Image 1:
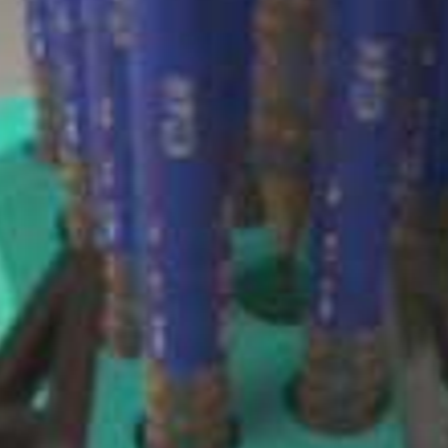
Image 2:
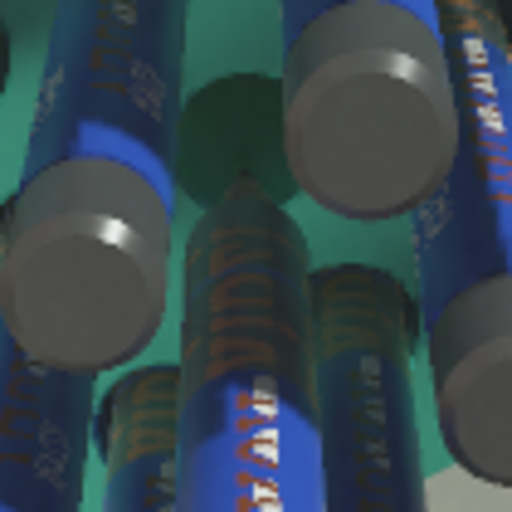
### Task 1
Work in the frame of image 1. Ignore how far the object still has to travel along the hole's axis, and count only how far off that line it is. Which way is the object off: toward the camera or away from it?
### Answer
Toward the camera, 1 mm.
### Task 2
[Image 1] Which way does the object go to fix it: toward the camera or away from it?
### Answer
Away from the camera, 1 mm.
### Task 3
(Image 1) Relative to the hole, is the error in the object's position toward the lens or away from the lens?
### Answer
Toward the lens
